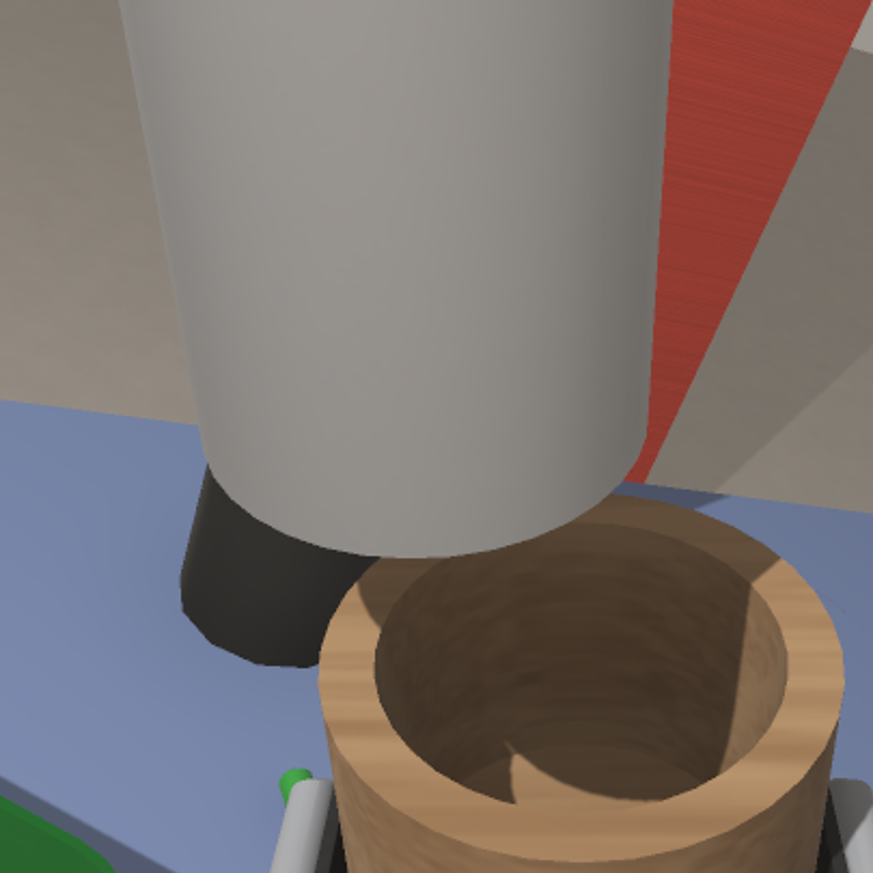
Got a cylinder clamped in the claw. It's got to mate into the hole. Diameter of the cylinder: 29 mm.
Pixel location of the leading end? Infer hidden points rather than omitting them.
(426, 410)

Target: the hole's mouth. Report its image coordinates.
(580, 651)

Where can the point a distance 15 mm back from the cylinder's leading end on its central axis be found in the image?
(414, 203)

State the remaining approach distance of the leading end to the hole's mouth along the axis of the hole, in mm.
20 mm

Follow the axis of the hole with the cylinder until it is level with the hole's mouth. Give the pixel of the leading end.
(445, 636)

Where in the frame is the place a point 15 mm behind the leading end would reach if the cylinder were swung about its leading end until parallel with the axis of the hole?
(409, 200)

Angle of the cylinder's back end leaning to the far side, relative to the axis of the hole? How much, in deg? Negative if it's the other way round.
-2

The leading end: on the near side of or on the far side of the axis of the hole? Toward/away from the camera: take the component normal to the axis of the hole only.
Far side

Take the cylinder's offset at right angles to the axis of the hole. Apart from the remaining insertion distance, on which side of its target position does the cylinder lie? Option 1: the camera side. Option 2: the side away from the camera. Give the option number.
2

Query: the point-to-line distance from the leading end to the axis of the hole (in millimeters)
10

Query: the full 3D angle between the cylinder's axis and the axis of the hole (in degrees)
2
